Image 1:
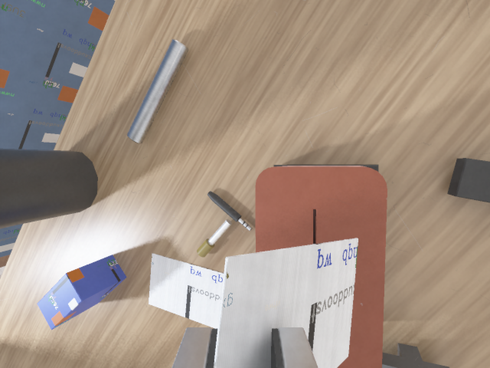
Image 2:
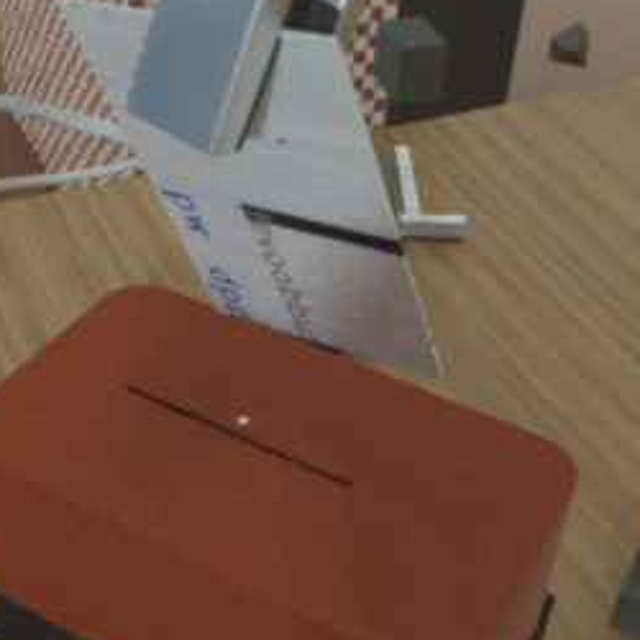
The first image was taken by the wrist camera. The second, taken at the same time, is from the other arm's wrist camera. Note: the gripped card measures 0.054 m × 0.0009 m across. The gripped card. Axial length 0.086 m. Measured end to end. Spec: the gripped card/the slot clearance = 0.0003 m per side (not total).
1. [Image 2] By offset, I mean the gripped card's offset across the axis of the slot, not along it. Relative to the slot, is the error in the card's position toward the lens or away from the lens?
Away from the lens
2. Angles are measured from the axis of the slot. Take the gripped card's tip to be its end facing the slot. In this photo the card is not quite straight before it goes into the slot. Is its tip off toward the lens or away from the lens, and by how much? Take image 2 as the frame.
Away from the lens, 15°
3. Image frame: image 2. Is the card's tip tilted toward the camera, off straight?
No.
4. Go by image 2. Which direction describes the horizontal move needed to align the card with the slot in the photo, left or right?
Left
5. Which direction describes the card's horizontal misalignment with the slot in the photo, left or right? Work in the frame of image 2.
Right
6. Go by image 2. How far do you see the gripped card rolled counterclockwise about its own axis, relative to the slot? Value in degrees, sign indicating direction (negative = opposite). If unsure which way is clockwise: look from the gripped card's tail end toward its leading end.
-2
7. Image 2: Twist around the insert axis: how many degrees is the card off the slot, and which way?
2°, clockwise
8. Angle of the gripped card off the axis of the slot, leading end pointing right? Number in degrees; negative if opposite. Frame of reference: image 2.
+18
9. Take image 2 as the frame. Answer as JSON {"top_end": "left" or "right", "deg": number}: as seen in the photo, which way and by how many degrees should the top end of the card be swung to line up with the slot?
{"top_end": "right", "deg": 18}
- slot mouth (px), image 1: (314, 259)
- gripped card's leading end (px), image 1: (352, 296)
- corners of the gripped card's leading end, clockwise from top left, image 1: (356, 240), (358, 241), (348, 353), (346, 352)
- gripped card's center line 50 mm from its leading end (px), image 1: (296, 329)
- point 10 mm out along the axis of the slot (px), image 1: (311, 266)
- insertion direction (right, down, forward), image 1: [0.36, -0.07, 0.93]
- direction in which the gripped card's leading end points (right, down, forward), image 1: [0.67, 0.11, 0.74]
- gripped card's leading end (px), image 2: (324, 342)
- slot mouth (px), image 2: (233, 432)
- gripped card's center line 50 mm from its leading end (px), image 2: (254, 176)
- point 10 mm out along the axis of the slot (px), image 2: (234, 396)
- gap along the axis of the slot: 15.3 mm
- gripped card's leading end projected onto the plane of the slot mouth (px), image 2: (319, 398)
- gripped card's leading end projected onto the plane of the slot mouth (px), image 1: (351, 282)
